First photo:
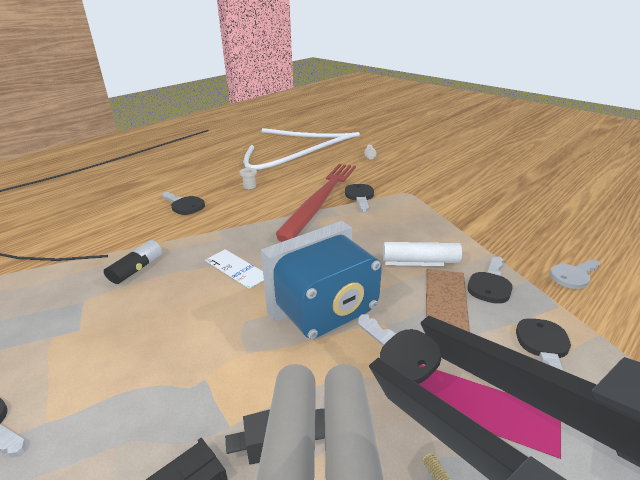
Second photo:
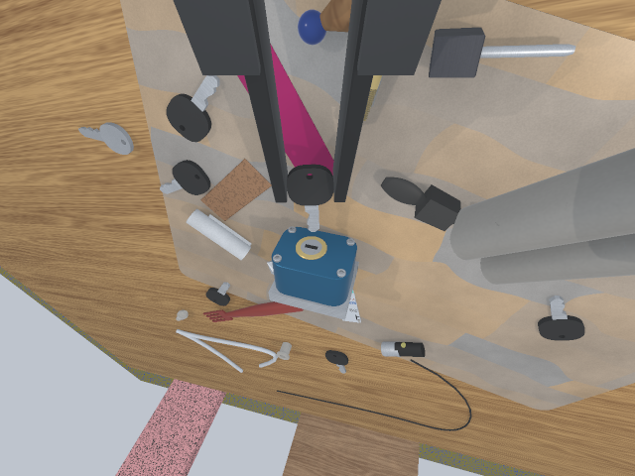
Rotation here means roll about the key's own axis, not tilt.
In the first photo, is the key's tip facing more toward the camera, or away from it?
Away
